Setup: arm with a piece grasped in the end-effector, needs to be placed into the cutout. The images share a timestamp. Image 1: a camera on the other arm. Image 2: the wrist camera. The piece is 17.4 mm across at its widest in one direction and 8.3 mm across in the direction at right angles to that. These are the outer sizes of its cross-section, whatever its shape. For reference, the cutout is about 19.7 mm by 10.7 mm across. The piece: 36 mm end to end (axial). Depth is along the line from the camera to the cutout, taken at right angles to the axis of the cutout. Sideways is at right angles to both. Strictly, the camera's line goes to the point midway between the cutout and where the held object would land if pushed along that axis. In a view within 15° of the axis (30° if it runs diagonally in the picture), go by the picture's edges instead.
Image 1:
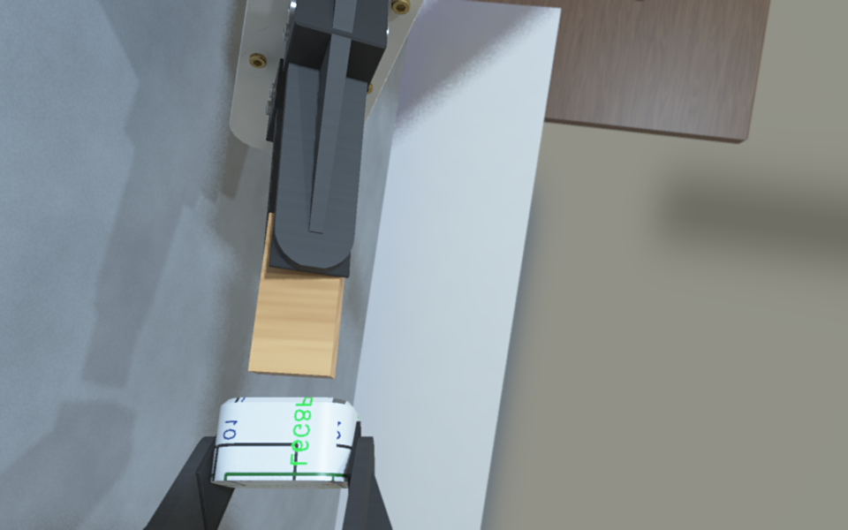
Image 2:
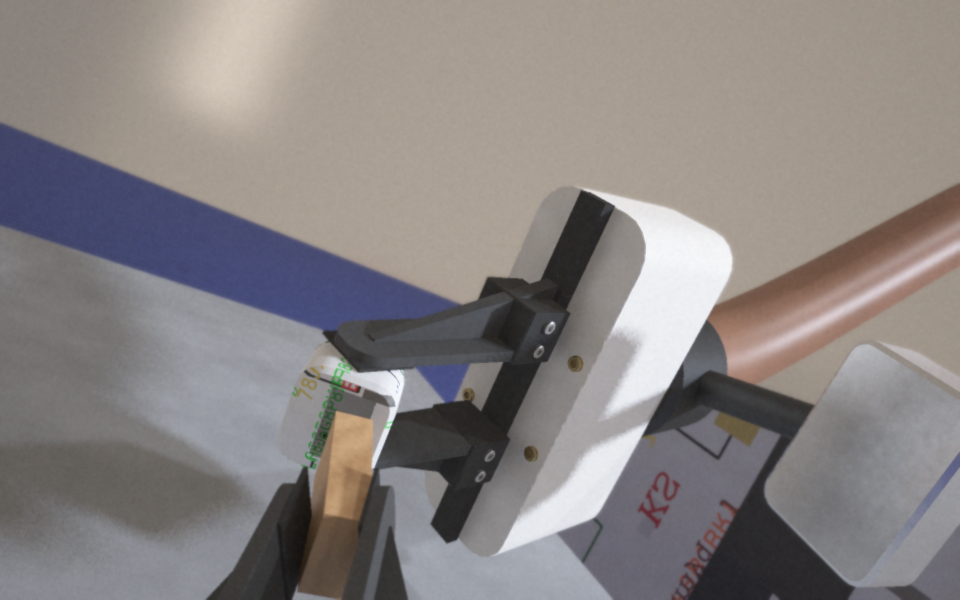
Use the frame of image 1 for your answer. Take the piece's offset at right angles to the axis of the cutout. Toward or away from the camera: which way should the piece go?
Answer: Away from the camera
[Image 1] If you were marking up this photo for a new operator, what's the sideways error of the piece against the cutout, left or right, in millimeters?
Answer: Left, 0.7 mm
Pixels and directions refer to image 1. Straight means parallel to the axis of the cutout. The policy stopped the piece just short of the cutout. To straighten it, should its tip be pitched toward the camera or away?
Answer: Its tip should be pitched toward the camera.
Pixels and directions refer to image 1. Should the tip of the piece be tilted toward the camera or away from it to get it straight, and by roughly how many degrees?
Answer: Toward the camera, 9°
